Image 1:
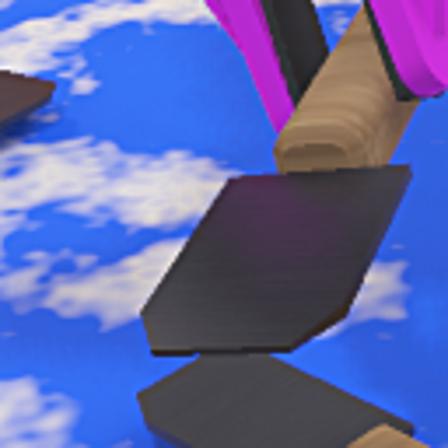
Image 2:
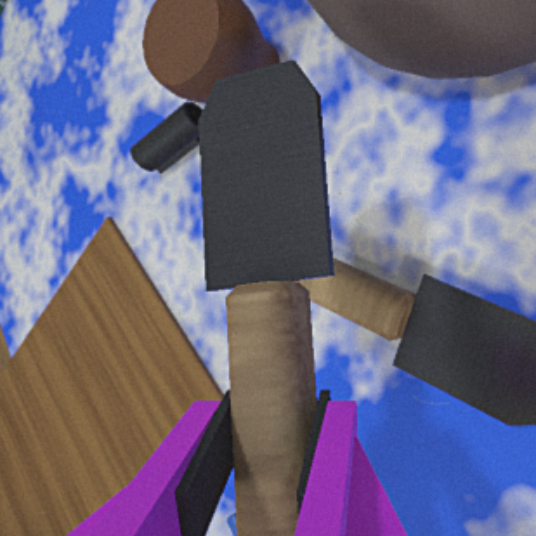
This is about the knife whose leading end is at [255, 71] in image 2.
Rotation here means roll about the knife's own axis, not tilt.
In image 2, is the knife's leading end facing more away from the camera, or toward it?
Away
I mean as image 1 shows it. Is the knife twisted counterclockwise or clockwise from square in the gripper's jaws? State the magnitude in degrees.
Clockwise, 19°
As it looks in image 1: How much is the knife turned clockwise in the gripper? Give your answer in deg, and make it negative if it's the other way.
19
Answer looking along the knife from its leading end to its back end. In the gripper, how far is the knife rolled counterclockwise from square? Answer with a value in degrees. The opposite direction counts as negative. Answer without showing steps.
-19
